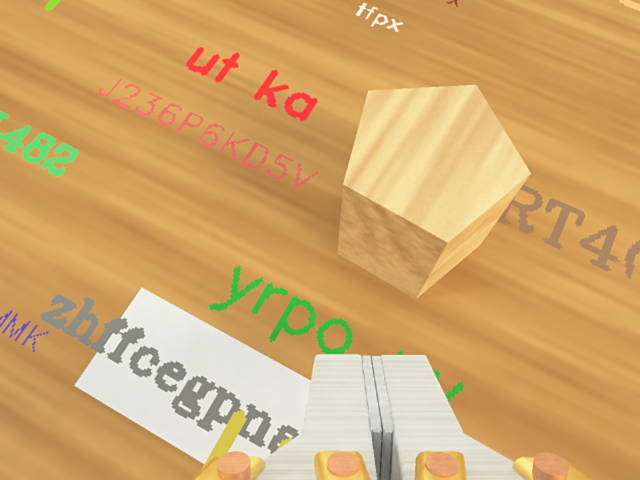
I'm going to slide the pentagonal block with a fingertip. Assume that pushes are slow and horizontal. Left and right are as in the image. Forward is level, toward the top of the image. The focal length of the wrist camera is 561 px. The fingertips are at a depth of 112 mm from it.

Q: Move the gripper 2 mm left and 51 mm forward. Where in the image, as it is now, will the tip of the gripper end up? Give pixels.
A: (353, 159)

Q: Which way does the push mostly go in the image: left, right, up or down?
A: up

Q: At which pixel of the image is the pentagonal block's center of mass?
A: (417, 195)

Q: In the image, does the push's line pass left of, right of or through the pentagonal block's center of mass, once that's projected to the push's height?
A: Left of it

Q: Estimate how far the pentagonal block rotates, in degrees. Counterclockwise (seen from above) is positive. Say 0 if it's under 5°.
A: -33

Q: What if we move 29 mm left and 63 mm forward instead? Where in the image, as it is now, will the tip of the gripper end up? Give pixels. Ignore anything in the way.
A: (239, 116)

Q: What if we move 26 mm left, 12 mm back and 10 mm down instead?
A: (241, 444)

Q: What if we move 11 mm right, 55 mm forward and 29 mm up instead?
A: (428, 62)
